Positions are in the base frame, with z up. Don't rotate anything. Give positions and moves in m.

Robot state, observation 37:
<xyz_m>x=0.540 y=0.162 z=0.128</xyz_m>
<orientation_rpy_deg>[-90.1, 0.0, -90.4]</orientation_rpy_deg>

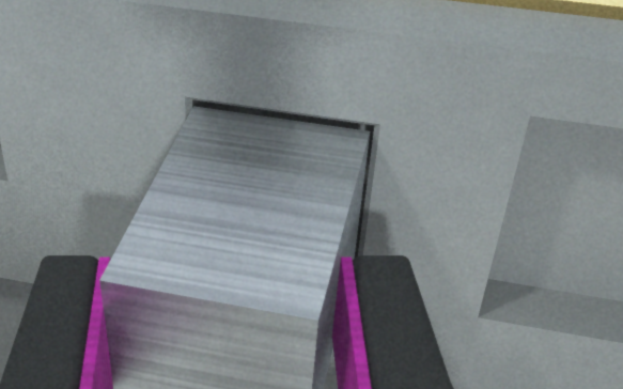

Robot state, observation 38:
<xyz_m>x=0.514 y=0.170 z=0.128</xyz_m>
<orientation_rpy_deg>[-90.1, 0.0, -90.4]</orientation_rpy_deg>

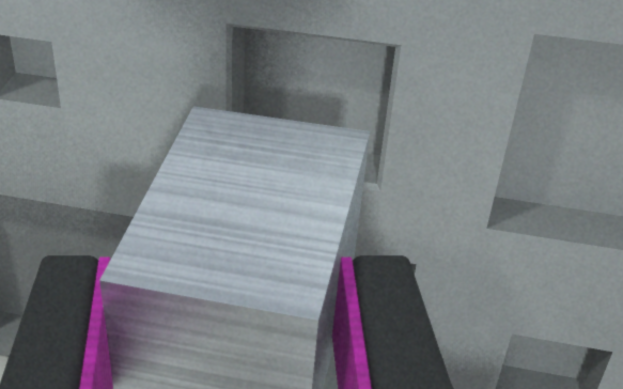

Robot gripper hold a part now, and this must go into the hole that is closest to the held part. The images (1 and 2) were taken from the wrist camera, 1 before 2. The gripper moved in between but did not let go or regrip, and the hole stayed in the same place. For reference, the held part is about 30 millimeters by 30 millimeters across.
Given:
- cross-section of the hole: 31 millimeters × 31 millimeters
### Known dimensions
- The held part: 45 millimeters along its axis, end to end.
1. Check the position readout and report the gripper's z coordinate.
0.128 m
